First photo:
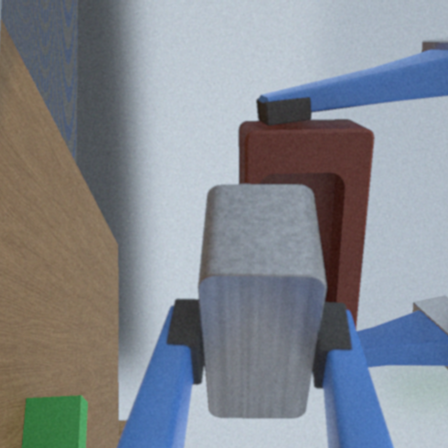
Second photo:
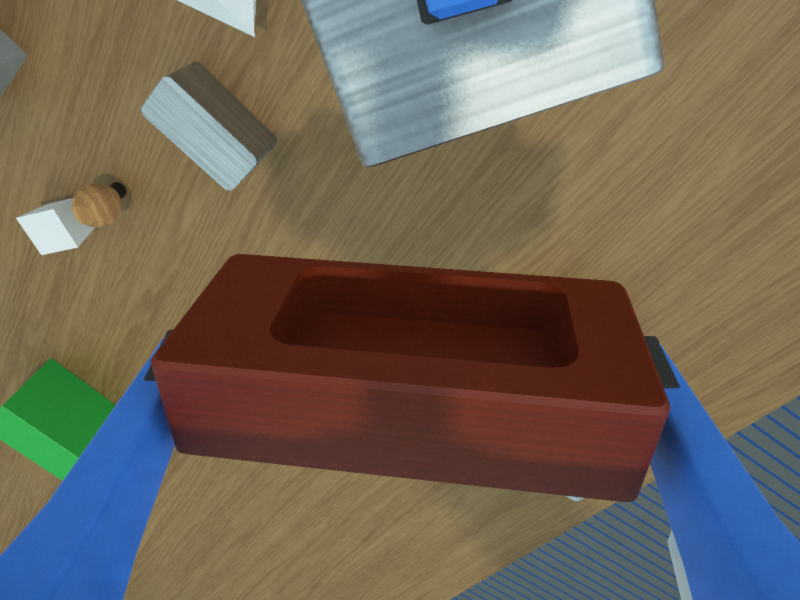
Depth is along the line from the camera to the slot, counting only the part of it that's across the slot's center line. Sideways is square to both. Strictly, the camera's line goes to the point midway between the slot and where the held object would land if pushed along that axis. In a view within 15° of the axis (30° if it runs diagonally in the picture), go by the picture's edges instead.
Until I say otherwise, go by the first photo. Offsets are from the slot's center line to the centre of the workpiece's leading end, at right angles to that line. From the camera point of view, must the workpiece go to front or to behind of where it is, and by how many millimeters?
To behind, 18.0 mm
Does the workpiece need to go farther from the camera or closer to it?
Farther from the camera, by 18.0 mm.
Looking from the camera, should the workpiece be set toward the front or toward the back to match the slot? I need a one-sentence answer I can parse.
It should be set toward the back.
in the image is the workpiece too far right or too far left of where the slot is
too far left
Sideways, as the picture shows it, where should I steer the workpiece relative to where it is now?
Further right
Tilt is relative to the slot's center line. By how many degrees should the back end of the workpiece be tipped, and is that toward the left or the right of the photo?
14°, toward the right.
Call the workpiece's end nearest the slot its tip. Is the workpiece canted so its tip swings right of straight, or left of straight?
Right
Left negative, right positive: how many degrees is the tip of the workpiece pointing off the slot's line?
14°
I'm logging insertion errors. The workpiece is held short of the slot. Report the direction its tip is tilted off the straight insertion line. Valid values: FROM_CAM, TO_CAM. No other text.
TO_CAM
